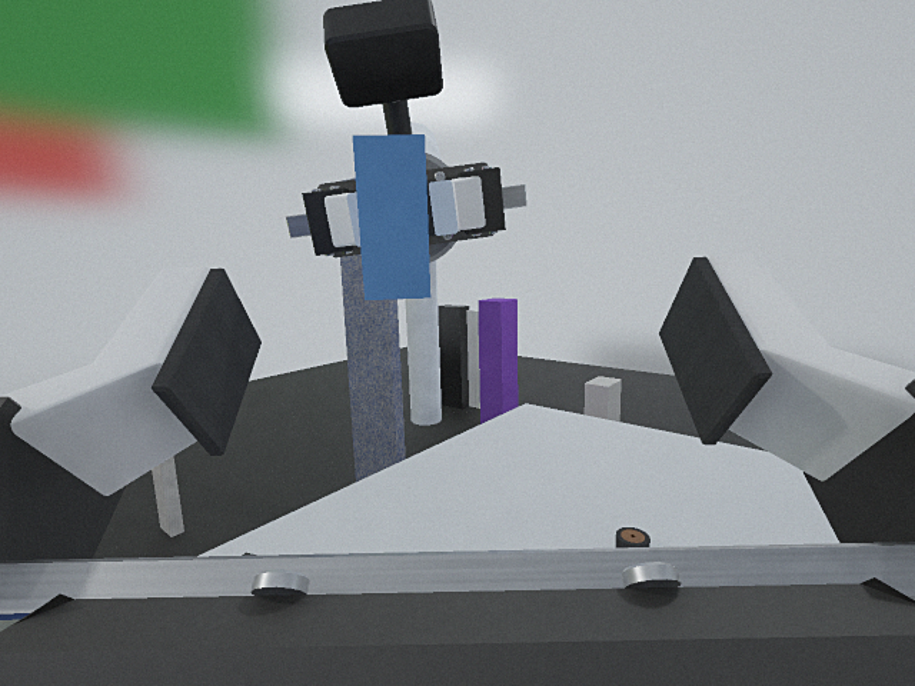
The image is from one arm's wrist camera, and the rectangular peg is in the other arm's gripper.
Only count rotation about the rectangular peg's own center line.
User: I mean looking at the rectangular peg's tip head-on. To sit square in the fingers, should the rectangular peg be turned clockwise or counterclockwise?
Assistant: Counterclockwise

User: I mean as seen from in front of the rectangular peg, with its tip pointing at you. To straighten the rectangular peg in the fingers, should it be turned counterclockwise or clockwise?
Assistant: Counterclockwise
